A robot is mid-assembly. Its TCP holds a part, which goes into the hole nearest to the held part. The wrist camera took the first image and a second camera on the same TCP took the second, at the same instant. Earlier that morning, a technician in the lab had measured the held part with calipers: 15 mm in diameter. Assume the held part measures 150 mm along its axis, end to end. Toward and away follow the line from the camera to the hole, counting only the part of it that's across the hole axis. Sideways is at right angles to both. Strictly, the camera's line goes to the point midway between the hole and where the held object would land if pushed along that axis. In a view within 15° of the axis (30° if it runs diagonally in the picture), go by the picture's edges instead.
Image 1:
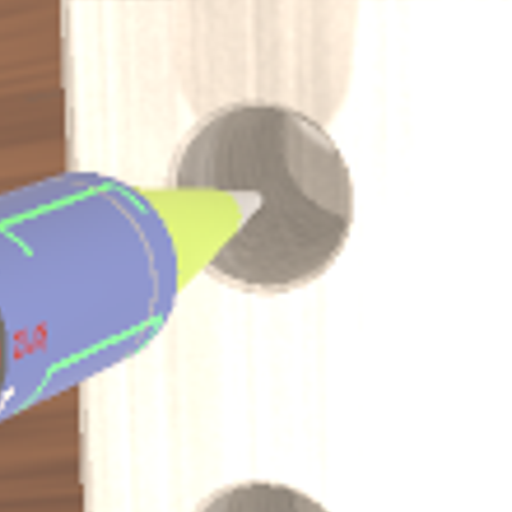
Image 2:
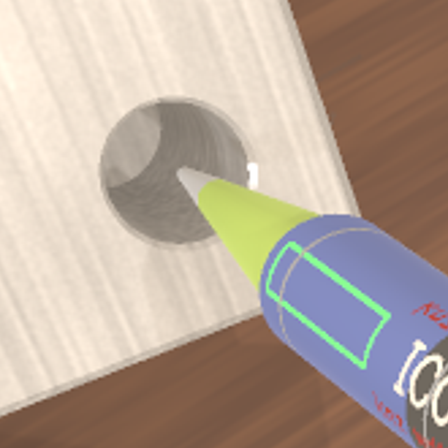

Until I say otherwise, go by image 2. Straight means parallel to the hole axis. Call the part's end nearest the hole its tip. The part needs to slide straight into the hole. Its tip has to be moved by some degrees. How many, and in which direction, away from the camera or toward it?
3 degrees, away from the camera.

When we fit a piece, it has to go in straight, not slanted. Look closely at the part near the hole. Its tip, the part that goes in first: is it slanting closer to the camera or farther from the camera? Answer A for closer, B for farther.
A

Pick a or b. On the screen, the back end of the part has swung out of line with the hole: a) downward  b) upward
a

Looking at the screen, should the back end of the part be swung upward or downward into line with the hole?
upward
